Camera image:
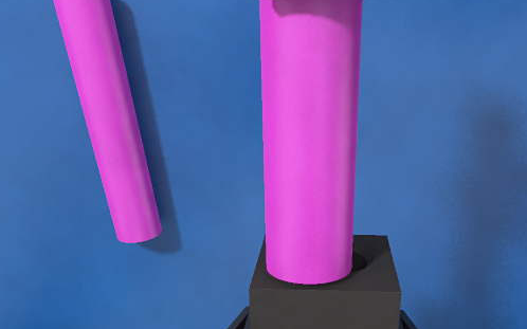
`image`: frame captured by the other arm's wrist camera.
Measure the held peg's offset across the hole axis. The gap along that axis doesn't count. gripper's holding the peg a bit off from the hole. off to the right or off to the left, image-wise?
to the left
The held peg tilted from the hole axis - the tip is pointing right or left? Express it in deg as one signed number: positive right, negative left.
0.2
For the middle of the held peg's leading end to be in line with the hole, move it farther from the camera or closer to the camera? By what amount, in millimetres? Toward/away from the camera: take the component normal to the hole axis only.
12.7 mm farther
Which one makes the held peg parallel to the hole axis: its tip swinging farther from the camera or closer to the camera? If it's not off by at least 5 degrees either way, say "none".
none
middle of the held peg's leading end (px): (309, 266)
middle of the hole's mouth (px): (327, 255)
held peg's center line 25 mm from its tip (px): (309, 179)
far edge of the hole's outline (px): (327, 241)
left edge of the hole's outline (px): (287, 254)
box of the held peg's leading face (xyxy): [266, 251, 351, 283]
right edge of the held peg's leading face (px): (351, 267)
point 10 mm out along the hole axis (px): (328, 224)
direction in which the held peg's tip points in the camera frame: [-0.02, 0.90, 0.43]
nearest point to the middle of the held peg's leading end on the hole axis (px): (327, 250)
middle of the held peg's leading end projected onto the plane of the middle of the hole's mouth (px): (309, 272)
